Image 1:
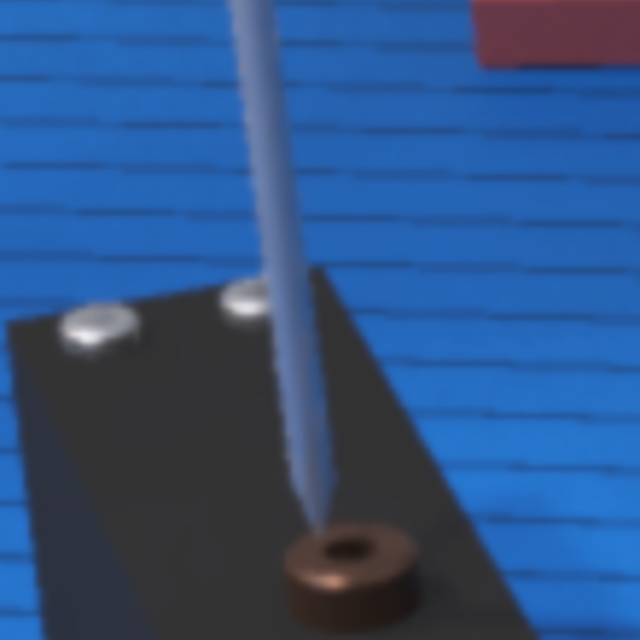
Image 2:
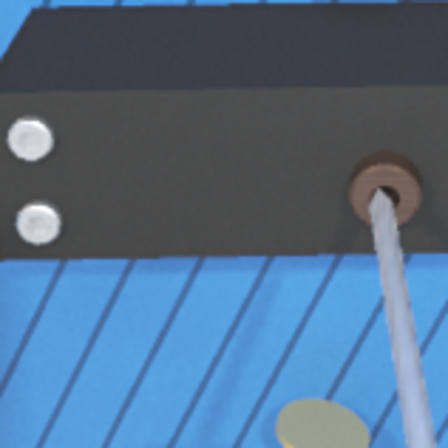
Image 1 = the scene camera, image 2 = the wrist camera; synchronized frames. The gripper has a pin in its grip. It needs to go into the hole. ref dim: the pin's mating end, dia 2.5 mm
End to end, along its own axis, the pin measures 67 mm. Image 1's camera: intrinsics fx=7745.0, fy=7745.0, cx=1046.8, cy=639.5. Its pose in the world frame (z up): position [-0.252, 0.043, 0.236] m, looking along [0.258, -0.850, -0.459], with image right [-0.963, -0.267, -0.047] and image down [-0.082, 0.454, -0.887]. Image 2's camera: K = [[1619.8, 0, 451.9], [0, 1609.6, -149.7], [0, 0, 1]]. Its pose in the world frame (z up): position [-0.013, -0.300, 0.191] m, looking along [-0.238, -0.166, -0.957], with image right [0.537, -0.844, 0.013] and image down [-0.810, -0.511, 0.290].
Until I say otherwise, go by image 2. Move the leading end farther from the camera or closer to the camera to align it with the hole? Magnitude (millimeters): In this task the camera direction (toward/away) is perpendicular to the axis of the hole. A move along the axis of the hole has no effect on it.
farther, 1.8 mm
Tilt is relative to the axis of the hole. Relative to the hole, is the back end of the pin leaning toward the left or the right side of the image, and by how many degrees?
Toward the right side, 6 degrees
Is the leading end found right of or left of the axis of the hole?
left
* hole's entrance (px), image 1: [350, 550]
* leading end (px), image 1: [320, 538]
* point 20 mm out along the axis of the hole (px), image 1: [320, 246]
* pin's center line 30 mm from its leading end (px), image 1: [259, 60]
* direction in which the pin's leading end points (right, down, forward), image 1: [0.09, 0.93, 0.36]
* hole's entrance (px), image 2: [385, 198]
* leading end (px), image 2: [378, 190]
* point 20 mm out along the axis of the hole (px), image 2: [379, 297]
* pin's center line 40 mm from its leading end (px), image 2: [415, 411]
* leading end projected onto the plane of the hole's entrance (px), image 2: [379, 184]
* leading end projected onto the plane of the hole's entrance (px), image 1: [323, 559]
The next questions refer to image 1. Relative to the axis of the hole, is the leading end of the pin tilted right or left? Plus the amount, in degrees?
right, 1°
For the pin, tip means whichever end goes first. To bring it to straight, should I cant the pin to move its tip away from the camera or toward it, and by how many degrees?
Tip away from the camera, 6°
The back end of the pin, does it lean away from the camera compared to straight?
Yes
